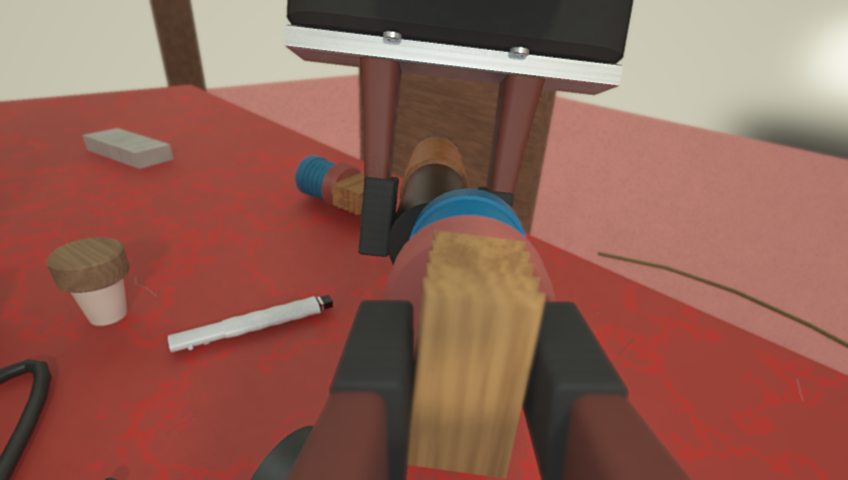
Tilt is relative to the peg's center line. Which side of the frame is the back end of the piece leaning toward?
Left
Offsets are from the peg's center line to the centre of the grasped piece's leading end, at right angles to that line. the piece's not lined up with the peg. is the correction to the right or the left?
to the left
